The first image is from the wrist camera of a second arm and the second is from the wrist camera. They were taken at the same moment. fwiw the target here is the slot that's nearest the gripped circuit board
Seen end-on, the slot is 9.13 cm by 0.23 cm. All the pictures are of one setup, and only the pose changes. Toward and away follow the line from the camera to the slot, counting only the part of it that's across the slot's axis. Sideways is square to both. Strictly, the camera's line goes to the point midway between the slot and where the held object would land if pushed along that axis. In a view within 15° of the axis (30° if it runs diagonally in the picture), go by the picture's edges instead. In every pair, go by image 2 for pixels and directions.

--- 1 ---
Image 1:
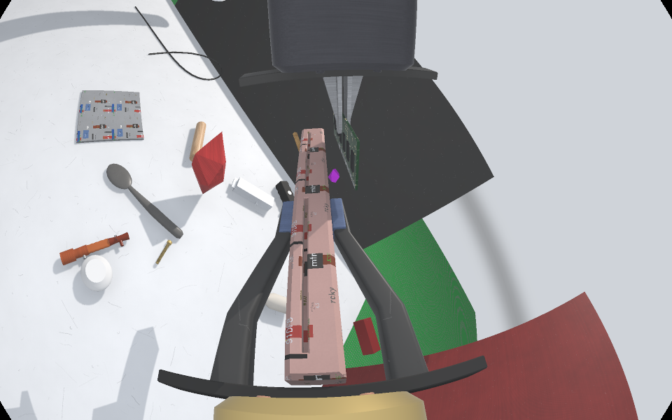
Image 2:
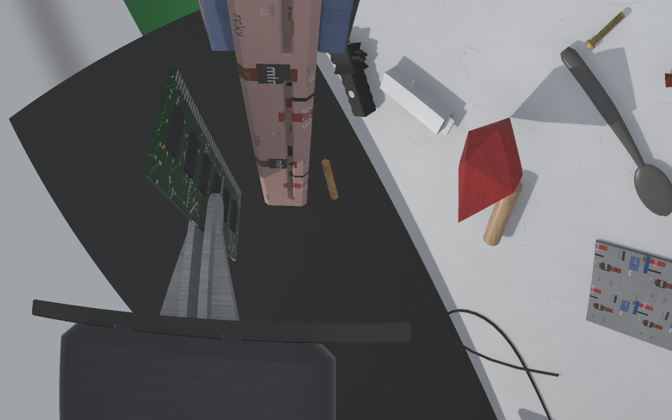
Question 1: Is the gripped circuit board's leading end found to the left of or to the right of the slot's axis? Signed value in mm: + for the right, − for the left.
-28.7

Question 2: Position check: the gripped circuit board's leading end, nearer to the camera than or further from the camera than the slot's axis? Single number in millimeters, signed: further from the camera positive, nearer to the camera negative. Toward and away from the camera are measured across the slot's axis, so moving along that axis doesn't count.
-6.3

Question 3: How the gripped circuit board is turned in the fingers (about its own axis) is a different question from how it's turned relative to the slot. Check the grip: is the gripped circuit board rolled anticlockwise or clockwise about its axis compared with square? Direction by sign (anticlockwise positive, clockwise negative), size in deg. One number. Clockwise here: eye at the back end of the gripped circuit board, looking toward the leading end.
-1.1

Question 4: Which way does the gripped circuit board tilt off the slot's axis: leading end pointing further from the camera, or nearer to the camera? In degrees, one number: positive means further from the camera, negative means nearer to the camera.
0.0

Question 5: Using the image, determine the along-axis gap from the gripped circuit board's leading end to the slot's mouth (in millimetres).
2.1 mm

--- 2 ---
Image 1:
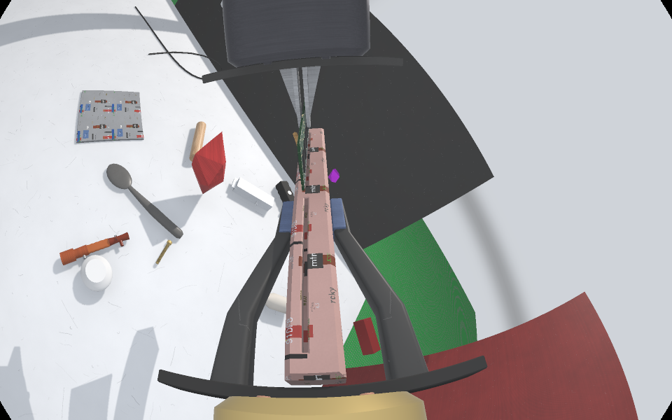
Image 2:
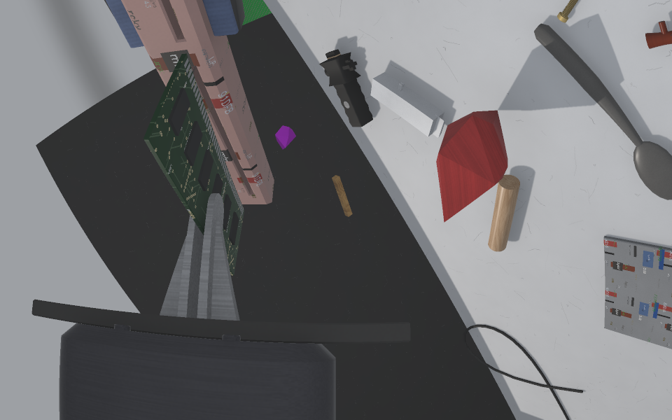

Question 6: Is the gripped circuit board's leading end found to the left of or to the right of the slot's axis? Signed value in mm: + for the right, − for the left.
-3.4

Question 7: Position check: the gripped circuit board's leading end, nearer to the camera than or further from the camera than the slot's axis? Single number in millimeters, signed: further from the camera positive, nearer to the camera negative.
-9.6

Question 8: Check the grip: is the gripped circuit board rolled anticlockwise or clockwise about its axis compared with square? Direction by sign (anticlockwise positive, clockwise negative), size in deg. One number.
-0.2

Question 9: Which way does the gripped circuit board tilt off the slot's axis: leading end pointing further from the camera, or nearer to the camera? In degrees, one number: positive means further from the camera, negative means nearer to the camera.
5.1

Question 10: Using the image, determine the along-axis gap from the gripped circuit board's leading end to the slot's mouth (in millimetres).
8.3 mm

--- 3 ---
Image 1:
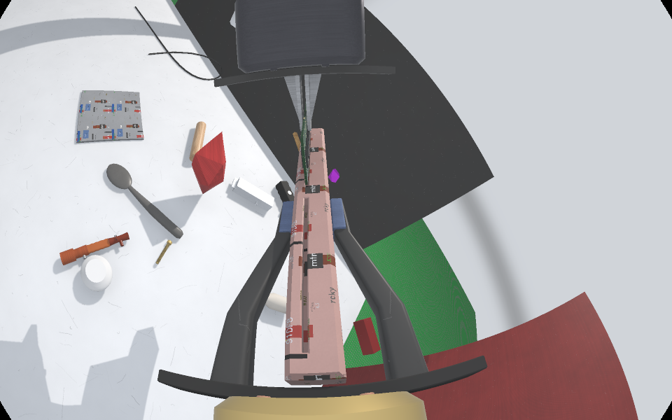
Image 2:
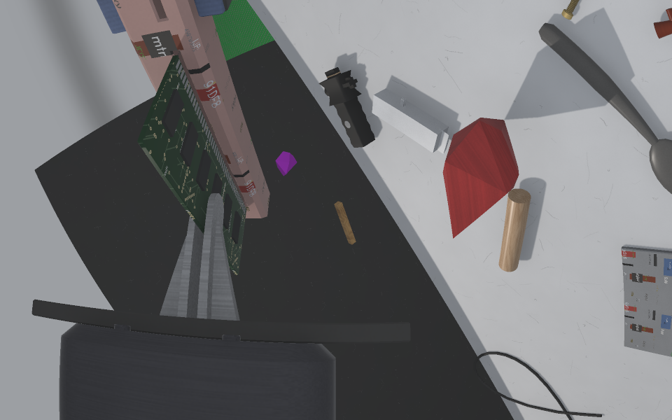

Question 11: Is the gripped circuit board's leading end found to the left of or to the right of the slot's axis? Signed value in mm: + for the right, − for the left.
0.1

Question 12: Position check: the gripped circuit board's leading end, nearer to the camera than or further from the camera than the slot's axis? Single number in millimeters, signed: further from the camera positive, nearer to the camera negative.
0.3

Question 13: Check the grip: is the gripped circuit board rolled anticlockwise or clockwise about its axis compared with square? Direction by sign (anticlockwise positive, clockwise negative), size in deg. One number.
2.2

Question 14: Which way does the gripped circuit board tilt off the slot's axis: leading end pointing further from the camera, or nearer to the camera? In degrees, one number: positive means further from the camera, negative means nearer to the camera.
0.0

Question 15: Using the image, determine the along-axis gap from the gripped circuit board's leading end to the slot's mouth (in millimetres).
0.7 mm

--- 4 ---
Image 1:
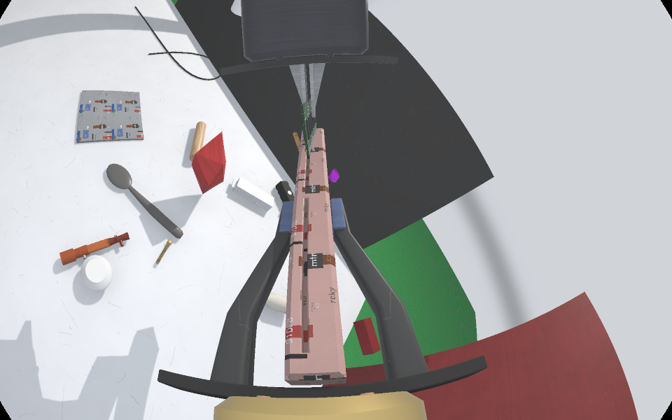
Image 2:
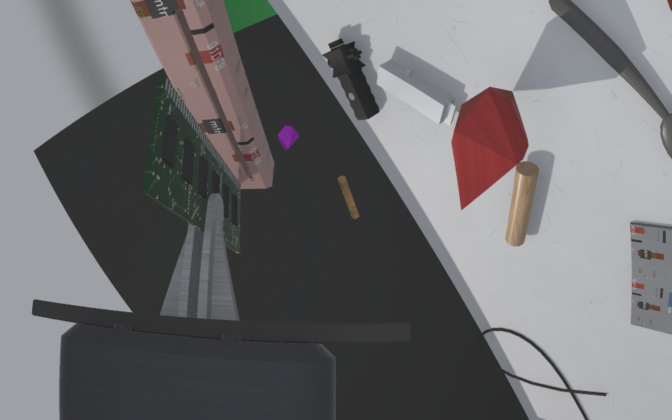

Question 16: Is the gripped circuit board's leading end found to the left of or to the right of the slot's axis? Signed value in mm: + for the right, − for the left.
-1.0

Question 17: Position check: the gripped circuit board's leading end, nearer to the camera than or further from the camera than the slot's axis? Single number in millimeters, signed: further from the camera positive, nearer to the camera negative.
7.9

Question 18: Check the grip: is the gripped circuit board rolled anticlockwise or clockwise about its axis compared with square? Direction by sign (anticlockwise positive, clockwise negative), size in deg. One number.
-0.3

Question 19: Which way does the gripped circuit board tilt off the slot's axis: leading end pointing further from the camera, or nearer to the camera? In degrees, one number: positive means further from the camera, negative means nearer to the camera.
-8.9

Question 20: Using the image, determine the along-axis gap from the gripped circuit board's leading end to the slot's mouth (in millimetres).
8.8 mm

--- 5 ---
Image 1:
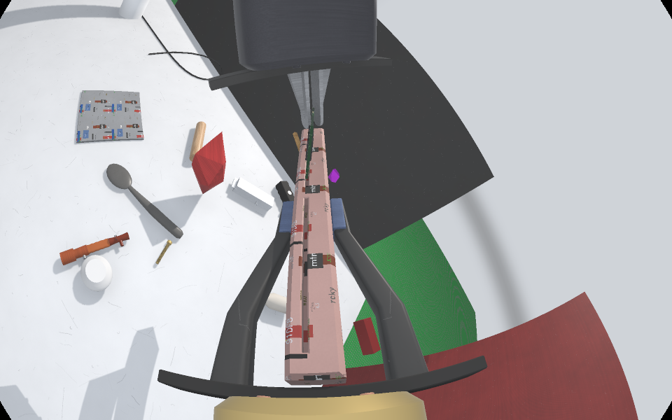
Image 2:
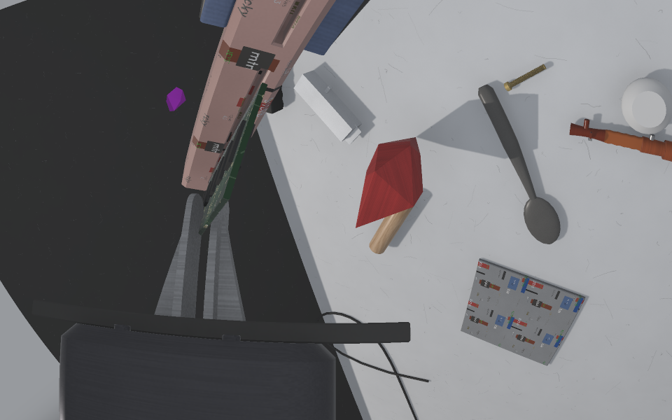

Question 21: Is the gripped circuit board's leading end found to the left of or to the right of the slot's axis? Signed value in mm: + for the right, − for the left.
0.1

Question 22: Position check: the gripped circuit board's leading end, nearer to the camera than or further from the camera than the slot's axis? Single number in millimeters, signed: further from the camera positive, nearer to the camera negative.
-7.9

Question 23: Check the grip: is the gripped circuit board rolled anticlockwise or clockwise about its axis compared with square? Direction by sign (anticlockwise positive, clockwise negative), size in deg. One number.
-27.2

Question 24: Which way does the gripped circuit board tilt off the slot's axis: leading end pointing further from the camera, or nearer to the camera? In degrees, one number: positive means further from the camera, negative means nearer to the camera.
-3.8

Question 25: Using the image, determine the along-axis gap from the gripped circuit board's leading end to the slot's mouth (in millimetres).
6.2 mm

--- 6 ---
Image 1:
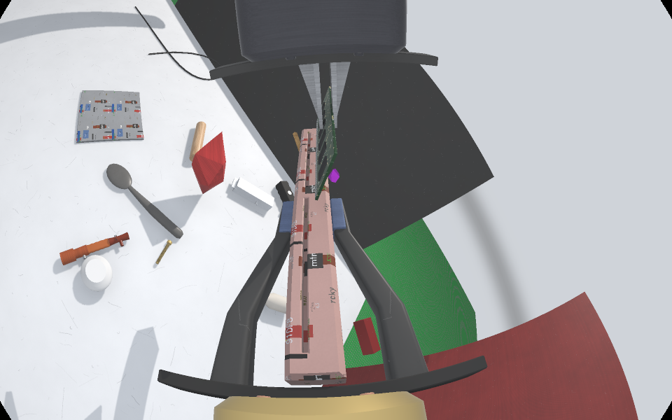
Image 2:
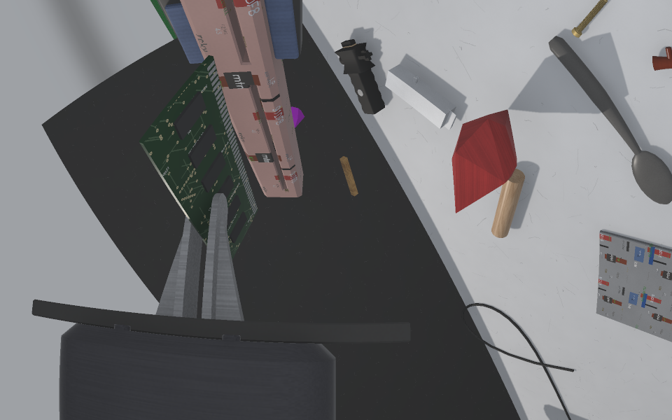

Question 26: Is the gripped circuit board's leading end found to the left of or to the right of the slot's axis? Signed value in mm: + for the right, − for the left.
-13.6

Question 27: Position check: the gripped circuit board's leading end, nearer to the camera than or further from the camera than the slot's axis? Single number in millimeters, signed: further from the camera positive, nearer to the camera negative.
-22.5

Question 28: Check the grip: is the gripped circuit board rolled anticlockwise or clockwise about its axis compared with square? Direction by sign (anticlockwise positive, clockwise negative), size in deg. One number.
-1.8

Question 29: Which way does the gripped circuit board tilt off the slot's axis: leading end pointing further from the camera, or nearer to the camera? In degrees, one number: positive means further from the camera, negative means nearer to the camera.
3.8

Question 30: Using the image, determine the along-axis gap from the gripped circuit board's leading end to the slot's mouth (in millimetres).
13.9 mm
